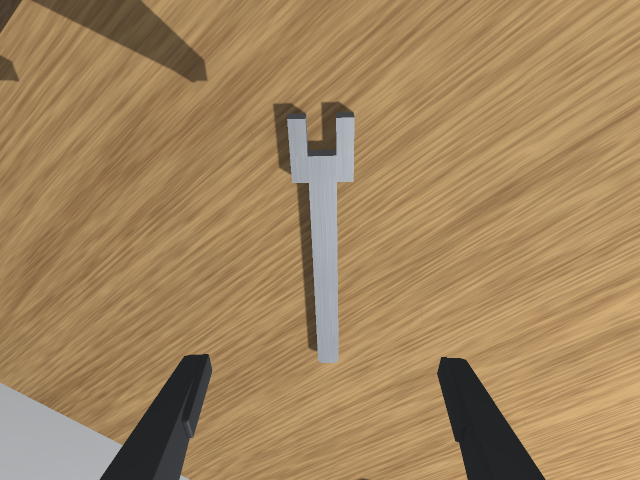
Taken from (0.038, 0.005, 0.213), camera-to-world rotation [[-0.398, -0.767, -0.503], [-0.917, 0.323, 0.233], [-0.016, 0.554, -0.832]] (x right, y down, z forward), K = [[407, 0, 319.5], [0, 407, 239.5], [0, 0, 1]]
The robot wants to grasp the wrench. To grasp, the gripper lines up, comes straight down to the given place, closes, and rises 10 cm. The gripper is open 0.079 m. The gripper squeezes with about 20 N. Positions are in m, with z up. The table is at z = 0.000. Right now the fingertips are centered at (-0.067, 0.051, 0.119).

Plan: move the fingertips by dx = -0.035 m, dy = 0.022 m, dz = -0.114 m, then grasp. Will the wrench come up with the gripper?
Yes

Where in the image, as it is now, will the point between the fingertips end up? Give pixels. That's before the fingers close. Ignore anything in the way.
(316, 261)

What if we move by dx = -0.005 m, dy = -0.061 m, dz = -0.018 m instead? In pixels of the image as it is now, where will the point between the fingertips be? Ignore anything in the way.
(487, 286)

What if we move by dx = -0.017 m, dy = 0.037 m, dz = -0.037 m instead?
(265, 341)

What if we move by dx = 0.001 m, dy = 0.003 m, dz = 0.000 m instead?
(315, 362)

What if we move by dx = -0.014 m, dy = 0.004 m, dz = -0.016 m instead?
(329, 354)

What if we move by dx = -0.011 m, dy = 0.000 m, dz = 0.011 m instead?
(336, 409)

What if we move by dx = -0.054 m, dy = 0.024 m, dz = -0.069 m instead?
(323, 333)
